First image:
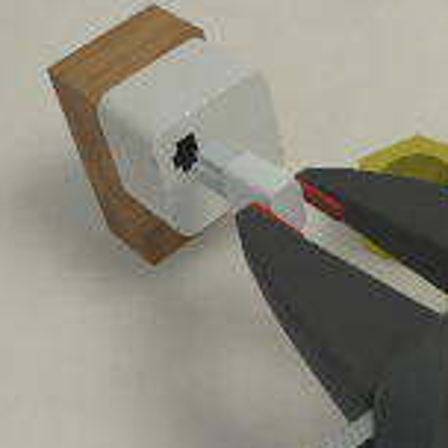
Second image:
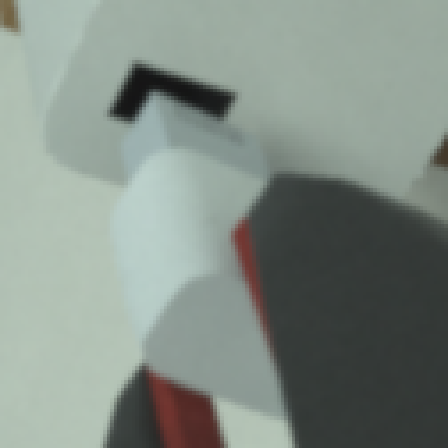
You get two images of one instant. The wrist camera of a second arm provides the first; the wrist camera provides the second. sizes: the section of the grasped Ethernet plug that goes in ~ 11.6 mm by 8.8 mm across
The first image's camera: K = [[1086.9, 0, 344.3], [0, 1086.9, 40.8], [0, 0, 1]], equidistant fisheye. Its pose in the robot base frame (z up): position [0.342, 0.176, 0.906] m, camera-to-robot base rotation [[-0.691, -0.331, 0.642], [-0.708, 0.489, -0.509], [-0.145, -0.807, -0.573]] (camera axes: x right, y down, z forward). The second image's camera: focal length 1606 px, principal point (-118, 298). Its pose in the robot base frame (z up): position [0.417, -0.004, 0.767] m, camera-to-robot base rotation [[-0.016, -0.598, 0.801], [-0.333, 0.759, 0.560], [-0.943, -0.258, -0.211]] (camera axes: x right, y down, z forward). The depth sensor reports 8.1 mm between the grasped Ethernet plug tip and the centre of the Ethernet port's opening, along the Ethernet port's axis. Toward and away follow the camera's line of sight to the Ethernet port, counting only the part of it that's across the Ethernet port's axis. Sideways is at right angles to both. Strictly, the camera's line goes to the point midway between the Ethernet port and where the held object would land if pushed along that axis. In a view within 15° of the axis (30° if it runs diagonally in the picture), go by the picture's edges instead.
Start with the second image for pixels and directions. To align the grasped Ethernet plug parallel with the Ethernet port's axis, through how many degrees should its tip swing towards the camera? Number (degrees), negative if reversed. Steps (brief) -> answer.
If it were straight, the grasped Ethernet plug would be seen about 33° from end-on
It's seen about 31° from end-on
Its back end leans 33 - 31 = 2° nearer to the camera, so its tip points further from the camera
Answer: 2
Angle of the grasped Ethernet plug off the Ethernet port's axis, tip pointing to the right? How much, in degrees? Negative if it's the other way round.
1
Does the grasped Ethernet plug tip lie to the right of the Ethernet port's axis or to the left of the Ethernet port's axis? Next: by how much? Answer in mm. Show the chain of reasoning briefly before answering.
Tip at (187, 139), Ethernet port at (172, 105)
Gap along the axis ≈ 8.1 mm
Pushed straight in, it lands at (174, 98)
Its miss has a component of 4.0 px to the right
Scale that way ≈ 9.84 px/mm
Offset = 4.0 / 9.84 = 0.4 mm
Answer: 0.4 mm right
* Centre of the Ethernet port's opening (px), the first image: (188, 153)
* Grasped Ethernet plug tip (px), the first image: (207, 162)
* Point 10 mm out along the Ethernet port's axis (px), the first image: (209, 167)
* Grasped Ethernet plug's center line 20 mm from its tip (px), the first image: (252, 190)
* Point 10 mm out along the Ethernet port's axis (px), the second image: (188, 155)
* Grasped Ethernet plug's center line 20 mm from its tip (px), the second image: (220, 249)
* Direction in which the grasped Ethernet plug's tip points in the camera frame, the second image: [0.01, -0.58, 0.82]
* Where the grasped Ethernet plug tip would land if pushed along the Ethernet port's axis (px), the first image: (190, 151)
